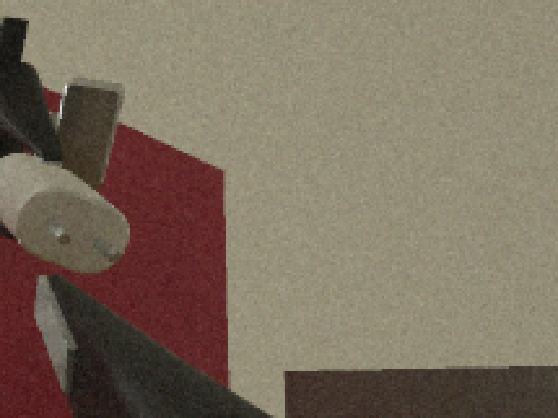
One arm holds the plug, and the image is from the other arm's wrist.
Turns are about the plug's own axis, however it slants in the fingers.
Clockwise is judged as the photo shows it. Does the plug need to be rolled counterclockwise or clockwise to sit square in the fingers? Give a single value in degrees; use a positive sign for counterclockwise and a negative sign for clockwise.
16
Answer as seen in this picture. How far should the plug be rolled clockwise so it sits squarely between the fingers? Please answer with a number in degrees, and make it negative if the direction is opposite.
-16
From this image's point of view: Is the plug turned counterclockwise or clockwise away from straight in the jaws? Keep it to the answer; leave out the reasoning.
Clockwise
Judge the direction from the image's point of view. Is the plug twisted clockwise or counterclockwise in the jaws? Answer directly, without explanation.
Clockwise
